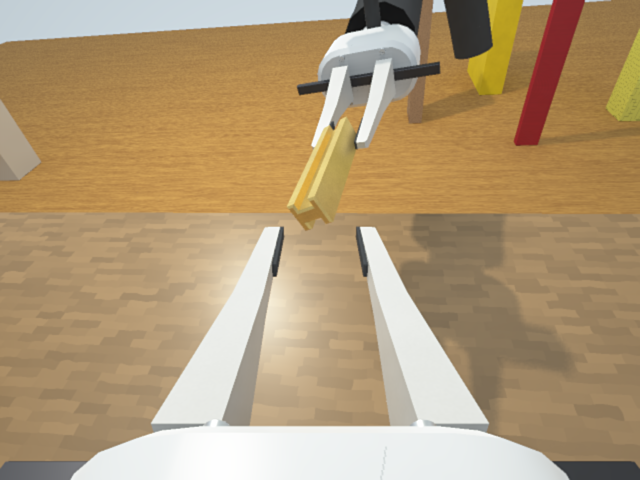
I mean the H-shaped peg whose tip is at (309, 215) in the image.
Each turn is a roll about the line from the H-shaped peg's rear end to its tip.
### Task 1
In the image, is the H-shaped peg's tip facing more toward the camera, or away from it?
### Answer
toward
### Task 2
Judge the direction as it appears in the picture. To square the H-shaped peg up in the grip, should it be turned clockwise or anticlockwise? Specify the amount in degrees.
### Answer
clockwise, 19°
